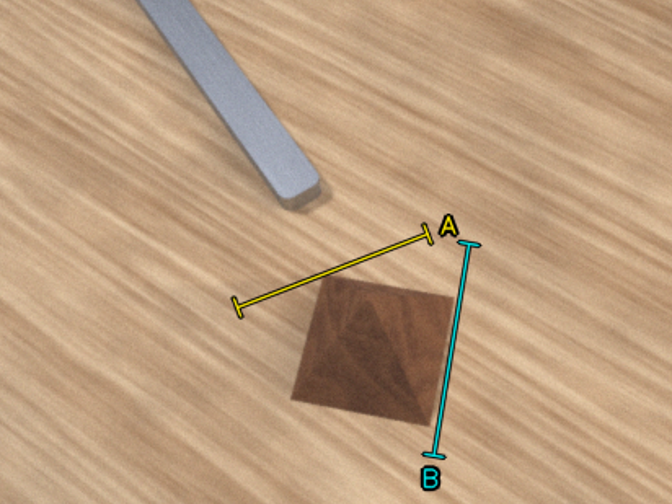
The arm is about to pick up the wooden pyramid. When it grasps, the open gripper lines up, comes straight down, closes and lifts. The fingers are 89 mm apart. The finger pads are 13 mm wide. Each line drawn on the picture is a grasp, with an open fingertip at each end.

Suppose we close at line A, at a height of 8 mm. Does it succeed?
No
